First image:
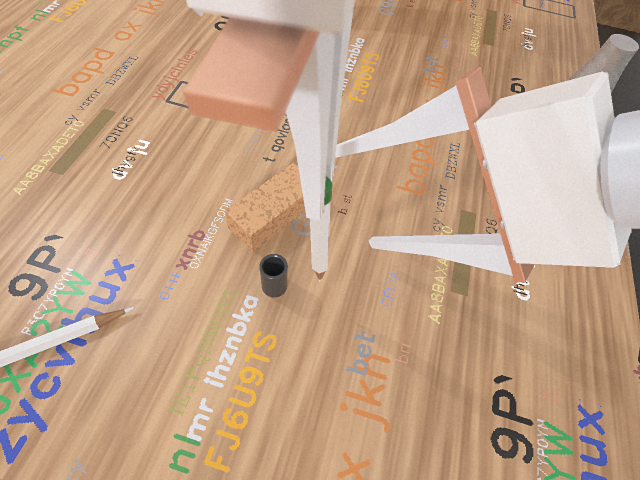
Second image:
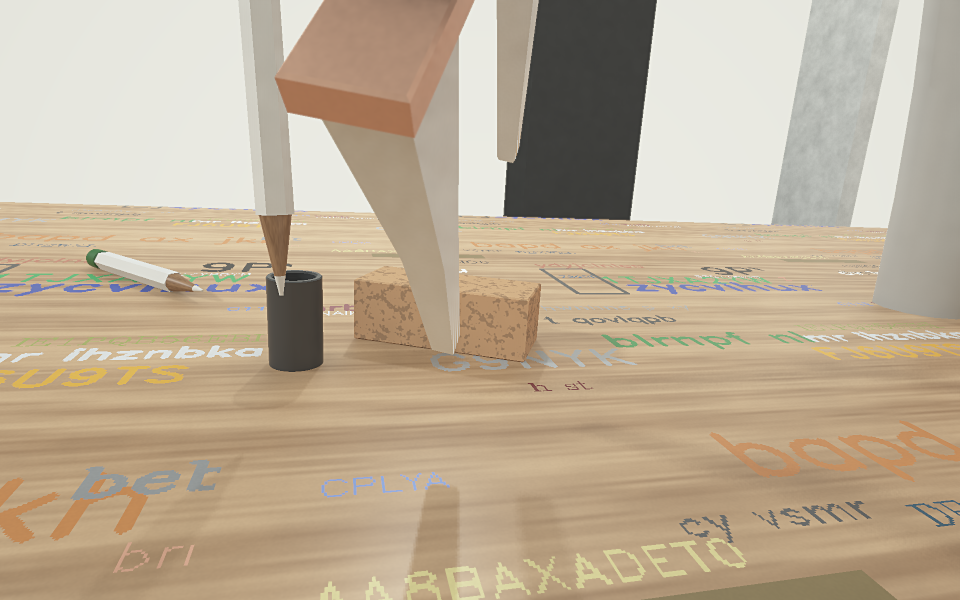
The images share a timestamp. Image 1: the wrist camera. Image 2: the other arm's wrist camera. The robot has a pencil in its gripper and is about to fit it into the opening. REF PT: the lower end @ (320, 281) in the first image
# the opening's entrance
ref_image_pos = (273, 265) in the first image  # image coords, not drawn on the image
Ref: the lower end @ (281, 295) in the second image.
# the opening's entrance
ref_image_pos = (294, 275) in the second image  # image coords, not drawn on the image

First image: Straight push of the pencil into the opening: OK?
No. Tilt the pencil's rear end 5 degrees right, pivoting on its lower end. Shift the pencil 32.1 mm left and 10.1 mm farther from the camera. Then guide it straight in.
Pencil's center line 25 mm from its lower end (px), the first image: (320, 265)
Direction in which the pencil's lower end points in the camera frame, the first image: [0.00, 0.49, 0.87]
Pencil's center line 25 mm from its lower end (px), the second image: (275, 211)
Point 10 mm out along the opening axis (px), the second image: (293, 247)
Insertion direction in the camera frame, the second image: [-0.06, 0.97, 0.26]
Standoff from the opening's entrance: 1.6 mm
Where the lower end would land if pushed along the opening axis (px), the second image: (281, 300)
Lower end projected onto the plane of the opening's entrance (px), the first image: (319, 282)

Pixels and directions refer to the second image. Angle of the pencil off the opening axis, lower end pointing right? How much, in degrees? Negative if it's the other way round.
2

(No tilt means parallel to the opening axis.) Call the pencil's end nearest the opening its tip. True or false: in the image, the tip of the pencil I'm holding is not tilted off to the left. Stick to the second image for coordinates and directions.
True
